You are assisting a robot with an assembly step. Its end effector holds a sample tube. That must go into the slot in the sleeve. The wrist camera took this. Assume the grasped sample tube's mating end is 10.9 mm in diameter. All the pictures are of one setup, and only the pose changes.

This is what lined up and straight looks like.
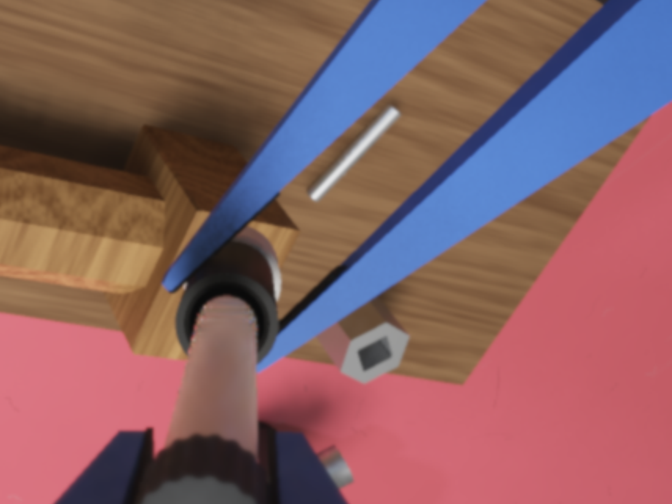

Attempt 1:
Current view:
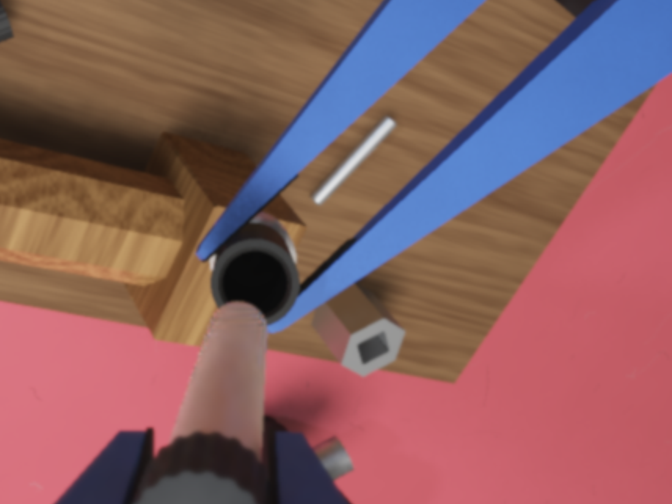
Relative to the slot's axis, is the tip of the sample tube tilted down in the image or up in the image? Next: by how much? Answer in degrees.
Up, 1.0°

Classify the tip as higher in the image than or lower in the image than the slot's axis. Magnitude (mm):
Lower, 4.2 mm
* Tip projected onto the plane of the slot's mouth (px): [238, 302]

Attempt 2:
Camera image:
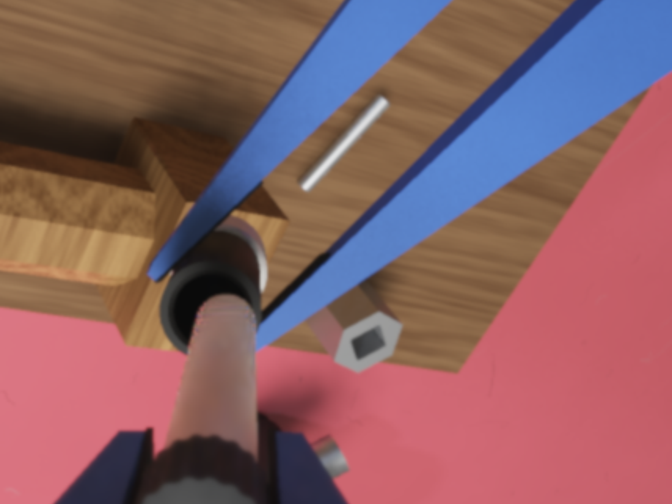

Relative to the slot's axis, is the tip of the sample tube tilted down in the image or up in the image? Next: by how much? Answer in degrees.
Down, 0.1°

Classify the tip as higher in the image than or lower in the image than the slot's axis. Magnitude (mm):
Lower, 1.5 mm
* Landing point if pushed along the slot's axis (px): [226, 320]

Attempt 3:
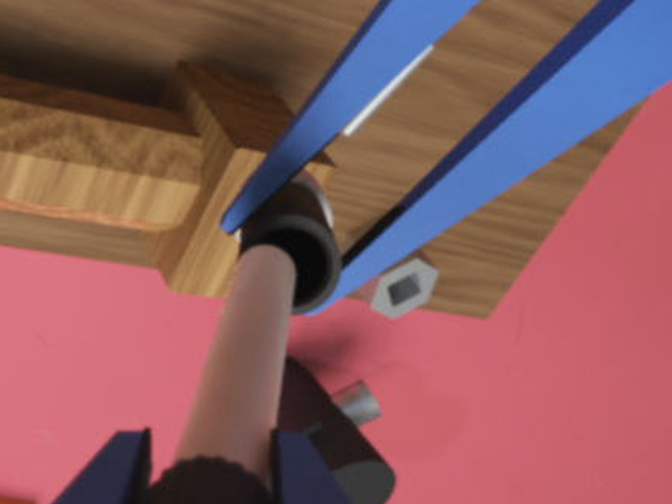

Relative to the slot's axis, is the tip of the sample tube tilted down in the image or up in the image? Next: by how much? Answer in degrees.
Up, 4.0°

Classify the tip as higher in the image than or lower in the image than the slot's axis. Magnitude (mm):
Lower, 0.6 mm
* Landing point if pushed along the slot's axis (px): [265, 268]

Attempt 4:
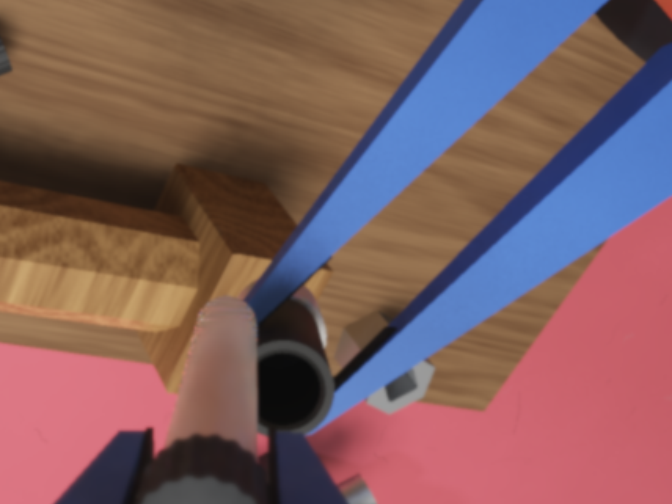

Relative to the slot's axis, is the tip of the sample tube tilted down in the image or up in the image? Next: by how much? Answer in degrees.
0.0°

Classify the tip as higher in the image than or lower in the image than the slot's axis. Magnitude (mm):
Higher, 12.8 mm
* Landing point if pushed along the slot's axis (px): [226, 322]

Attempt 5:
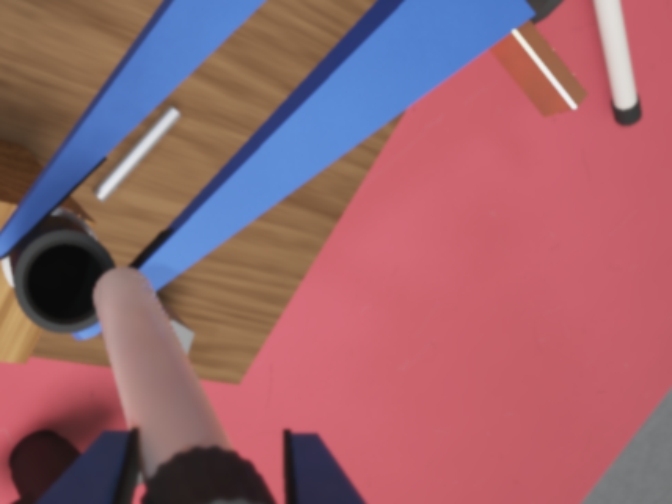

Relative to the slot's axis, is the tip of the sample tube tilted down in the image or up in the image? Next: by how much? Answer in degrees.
Up, 6.7°

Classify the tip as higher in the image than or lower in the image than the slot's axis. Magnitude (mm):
Lower, 2.2 mm
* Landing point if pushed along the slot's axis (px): [121, 293]

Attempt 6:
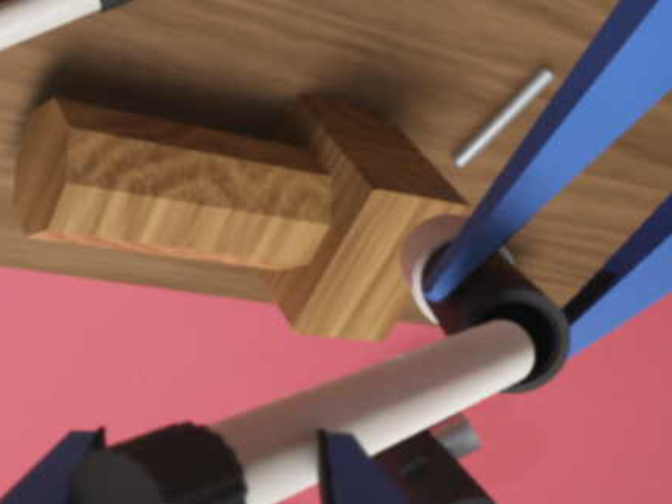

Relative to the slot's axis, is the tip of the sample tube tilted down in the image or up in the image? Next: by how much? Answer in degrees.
Down, 4.4°

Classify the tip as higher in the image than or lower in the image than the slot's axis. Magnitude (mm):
0.0 mm
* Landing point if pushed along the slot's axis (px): [497, 341]

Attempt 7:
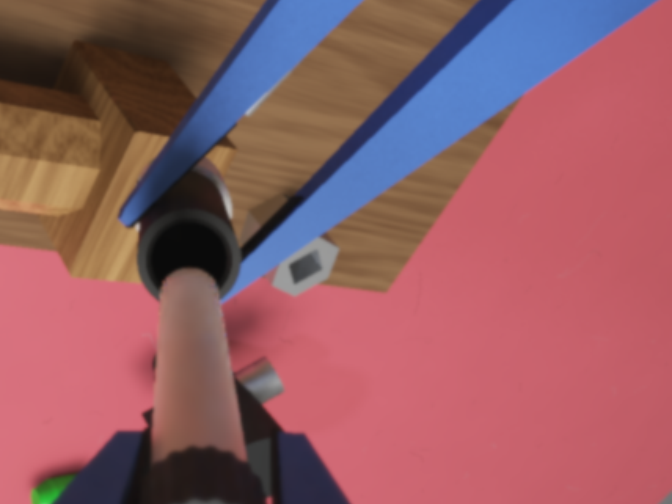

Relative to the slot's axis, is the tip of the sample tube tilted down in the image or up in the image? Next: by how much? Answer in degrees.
Down, 1.2°

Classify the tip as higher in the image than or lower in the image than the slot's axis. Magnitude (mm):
Lower, 6.5 mm
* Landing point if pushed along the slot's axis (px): [189, 295]
